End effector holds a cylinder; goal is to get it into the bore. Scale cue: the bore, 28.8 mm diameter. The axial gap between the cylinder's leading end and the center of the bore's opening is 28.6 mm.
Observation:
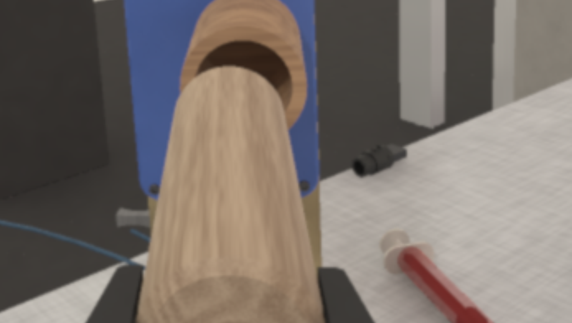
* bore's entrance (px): [243, 87]
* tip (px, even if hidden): [229, 117]
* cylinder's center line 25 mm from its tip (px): [229, 152]
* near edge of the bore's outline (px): [247, 40]
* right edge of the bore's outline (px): [292, 92]
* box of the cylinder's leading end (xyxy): [182, 72, 275, 160]
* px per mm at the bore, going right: 3.4
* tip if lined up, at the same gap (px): [240, 122]
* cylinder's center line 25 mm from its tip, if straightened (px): [224, 154]
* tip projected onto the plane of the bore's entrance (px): [233, 82]
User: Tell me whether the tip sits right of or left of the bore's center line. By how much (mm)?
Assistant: 3.0 mm left
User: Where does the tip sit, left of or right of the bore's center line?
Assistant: left
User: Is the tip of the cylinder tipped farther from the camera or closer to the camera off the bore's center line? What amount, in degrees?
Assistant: 1° farther
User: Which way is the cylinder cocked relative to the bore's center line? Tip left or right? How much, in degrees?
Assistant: 2° left
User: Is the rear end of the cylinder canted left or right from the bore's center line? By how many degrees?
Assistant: 2° right
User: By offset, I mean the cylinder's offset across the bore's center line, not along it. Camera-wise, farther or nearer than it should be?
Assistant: Nearer
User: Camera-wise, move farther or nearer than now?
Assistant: Farther
